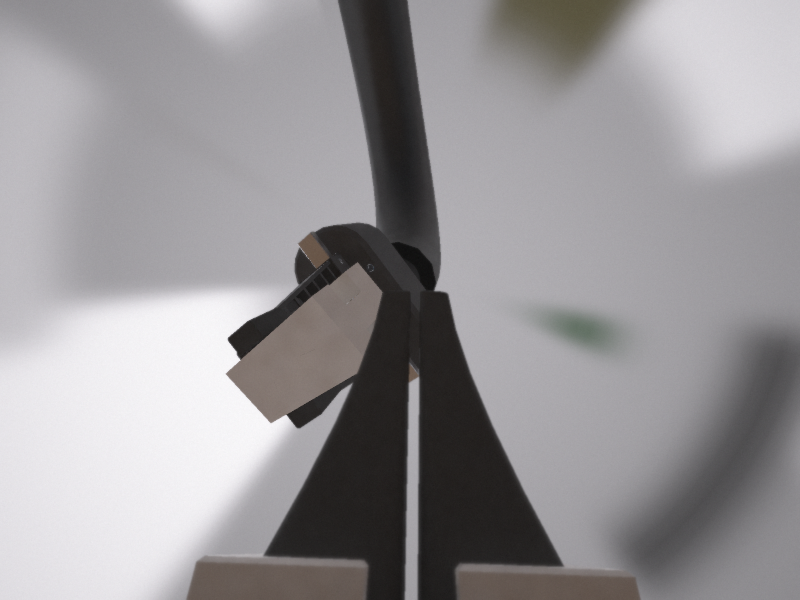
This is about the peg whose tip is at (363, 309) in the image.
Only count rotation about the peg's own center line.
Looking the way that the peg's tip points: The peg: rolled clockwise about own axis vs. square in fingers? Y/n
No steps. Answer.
Yes
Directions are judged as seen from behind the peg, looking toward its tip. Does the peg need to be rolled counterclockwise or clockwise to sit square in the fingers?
Counterclockwise
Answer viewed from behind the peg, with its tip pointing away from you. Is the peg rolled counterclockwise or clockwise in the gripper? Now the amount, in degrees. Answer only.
Clockwise, 4°
